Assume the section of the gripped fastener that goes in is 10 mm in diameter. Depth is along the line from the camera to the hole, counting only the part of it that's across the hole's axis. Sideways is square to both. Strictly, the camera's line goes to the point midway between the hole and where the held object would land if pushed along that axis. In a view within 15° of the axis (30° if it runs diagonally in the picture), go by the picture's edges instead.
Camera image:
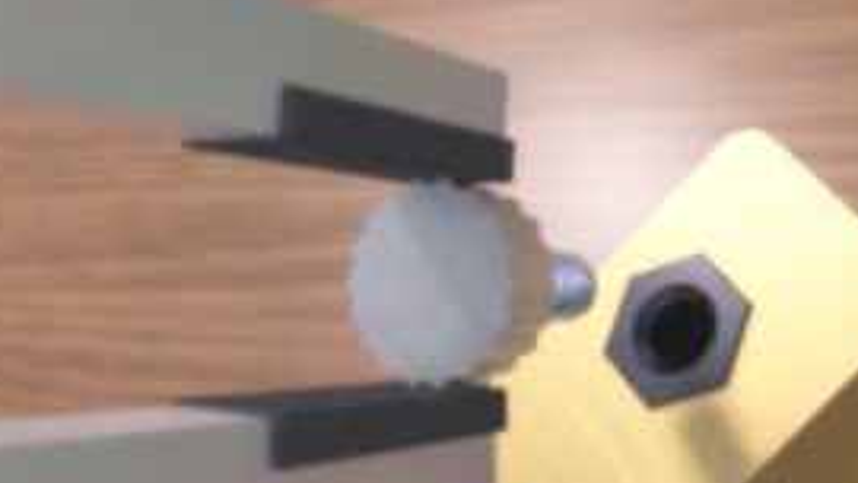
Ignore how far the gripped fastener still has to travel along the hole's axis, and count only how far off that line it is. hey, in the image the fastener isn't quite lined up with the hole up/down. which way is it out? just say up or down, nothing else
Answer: down
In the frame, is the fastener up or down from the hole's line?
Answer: It's down from the line in the frame.
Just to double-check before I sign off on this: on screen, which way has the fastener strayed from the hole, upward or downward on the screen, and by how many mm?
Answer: Downward, 3.1 mm
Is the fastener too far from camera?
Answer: Yes
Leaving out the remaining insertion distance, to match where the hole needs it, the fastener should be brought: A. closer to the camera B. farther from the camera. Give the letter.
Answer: A
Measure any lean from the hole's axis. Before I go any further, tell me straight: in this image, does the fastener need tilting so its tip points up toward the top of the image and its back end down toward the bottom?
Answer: No
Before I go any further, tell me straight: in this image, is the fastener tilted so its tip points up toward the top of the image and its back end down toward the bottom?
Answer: Yes
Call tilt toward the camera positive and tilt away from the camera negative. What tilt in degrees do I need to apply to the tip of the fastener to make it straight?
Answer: +12°
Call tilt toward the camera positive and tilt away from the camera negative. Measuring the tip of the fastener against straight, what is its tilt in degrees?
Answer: -12°
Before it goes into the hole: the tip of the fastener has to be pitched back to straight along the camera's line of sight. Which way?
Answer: Toward the lens
